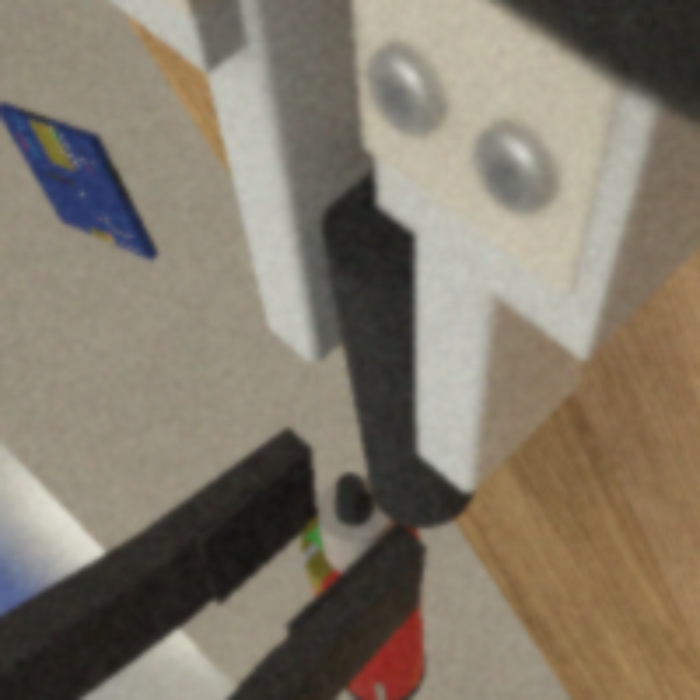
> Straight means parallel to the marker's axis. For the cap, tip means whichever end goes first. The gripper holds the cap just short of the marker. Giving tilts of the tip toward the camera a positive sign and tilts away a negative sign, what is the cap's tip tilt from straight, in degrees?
+2°
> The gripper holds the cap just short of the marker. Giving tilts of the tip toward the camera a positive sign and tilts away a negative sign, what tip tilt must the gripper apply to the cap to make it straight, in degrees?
-2°
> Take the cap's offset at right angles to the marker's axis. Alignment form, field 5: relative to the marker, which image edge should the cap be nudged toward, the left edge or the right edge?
Left edge
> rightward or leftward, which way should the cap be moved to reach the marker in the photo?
leftward
